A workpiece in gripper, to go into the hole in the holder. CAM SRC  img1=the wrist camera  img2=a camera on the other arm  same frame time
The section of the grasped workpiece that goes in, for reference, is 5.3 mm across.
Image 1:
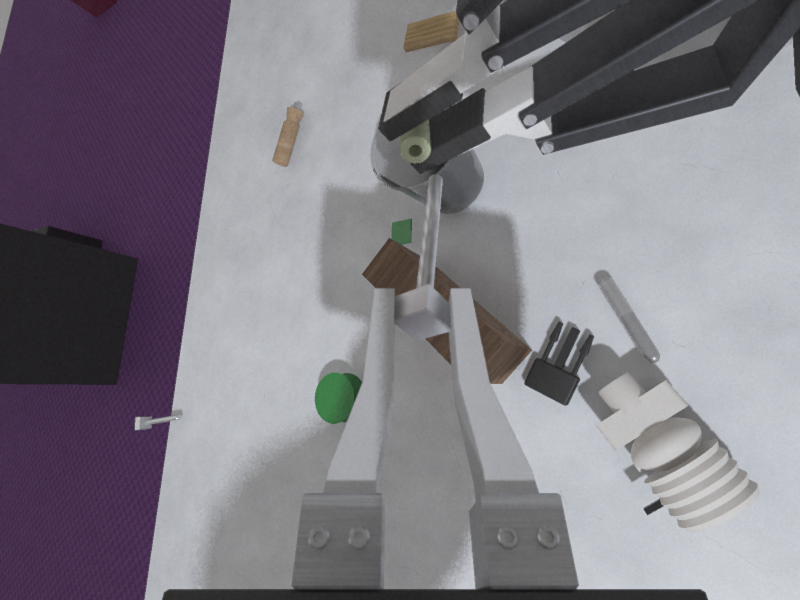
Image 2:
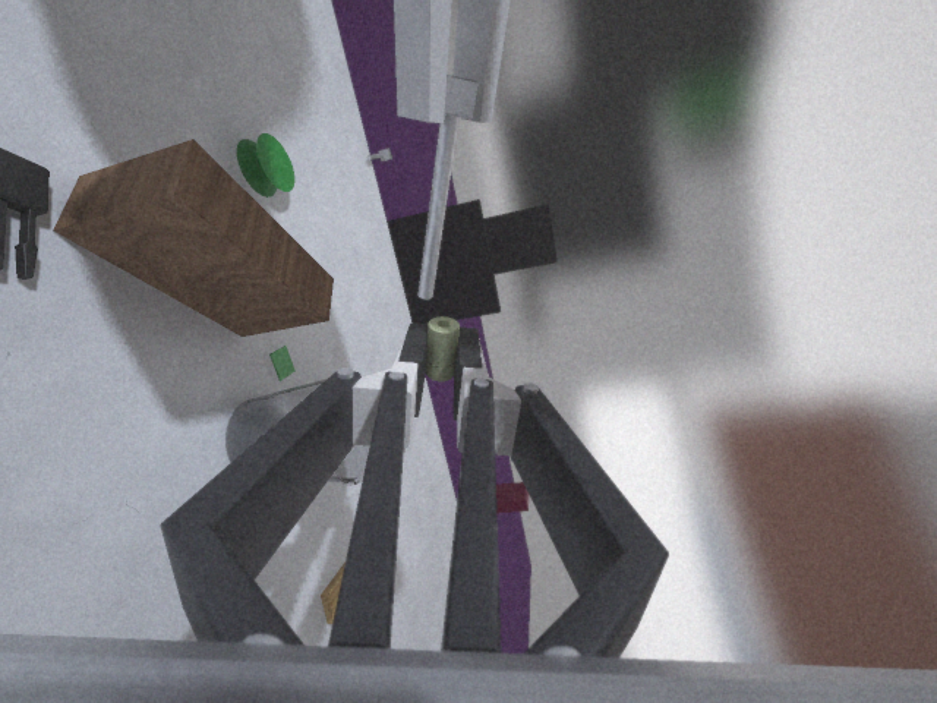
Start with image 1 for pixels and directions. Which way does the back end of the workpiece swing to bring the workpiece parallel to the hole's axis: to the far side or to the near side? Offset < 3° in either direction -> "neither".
neither
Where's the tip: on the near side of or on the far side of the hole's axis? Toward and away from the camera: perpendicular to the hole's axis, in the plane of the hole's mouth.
far side
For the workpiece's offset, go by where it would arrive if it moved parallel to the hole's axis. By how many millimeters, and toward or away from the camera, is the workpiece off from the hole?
4 mm away from the camera.
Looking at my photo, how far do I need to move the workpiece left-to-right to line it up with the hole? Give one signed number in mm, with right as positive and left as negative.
-7 mm
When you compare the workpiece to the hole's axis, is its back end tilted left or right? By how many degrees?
6° left
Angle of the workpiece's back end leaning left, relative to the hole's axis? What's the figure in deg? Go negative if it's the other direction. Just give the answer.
+6
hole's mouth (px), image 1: (415, 150)
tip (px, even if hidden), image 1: (435, 178)
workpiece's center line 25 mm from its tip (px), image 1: (431, 224)
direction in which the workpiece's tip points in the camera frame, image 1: [0.11, -0.81, 0.58]
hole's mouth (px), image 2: (444, 323)
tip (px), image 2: (425, 298)
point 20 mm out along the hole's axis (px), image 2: (448, 276)
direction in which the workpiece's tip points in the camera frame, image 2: [-0.18, 0.86, 0.48]
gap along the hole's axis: 12 mm
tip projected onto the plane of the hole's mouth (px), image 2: (423, 327)
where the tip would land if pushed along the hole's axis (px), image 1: (434, 158)
